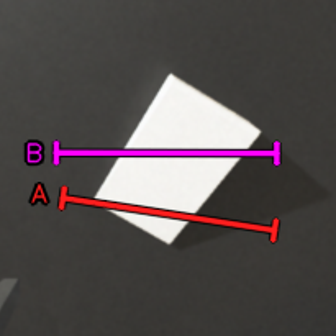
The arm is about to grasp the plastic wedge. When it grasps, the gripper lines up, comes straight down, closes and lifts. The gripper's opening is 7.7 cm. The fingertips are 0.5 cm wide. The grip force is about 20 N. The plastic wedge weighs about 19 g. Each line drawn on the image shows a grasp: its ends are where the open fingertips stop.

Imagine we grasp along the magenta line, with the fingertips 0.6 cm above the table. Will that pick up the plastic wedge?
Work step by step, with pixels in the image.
Open fingertips: [56, 152] and [276, 153]
Way in: clear.
The fingers overlap it by 1.2 cm from their tips.
Width at the pads: 3.8 cm
Once gripped, the pads press on it about 25° from head-on.
Weight: about 19 g
Center of mass: [180, 149], 0.2 cm horizontally from the middle of where it's gripped
The pads can hold that.
Answer: Yes
